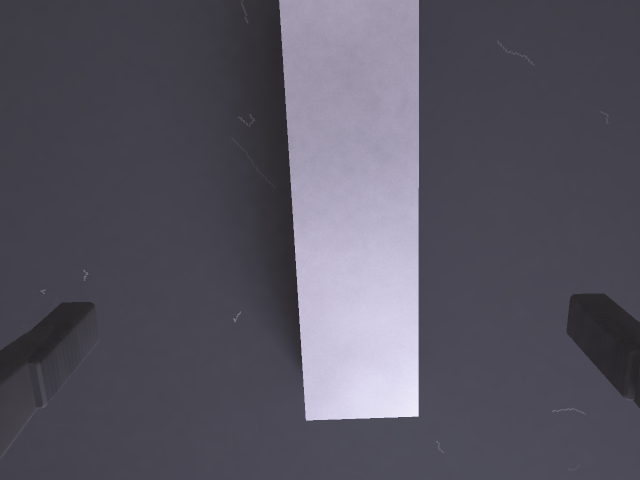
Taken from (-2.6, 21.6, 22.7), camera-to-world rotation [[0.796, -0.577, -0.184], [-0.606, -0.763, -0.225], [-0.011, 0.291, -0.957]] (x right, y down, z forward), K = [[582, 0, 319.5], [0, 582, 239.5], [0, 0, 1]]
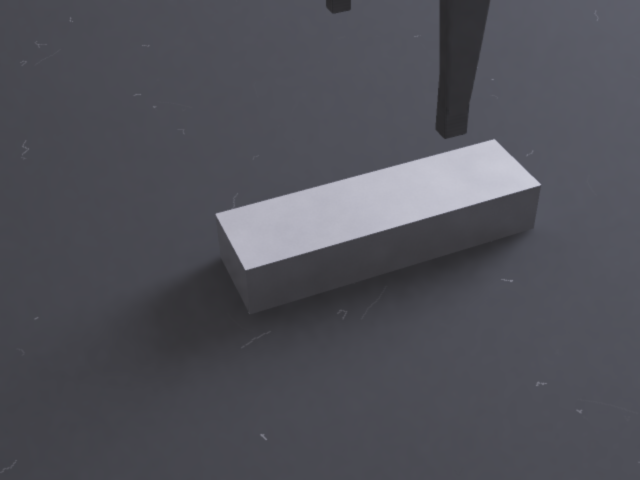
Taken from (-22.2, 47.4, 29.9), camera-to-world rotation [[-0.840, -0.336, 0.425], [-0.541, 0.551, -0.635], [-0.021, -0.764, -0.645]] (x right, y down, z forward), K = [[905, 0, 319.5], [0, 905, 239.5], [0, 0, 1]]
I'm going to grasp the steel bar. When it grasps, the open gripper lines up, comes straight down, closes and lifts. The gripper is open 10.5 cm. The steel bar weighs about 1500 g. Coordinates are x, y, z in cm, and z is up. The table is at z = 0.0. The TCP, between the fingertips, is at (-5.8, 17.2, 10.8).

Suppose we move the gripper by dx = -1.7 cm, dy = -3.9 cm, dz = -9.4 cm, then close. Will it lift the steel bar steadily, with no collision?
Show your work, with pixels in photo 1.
Open fingertips: (222, 317) and (486, 313)
Their height above the table: 1.4 cm
Way in: clear.
The fingers overlap it by 1.4 cm from their tips.
Width at the pads: 4.4 cm
Once gripped, the pads press on it head-on.
Weight: about 1500 g
Center of mass: (354, 219), 3.9 cm horizontally from the middle of where it's gripped
That's more twist than the pads can resist.
Answer: No.

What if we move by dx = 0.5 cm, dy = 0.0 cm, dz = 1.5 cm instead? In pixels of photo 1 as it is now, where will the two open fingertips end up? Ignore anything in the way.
(89, 339) and (622, 331)

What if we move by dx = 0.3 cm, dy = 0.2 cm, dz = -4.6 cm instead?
(160, 245) and (512, 239)

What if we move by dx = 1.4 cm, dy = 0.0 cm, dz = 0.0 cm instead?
(144, 284) and (624, 276)
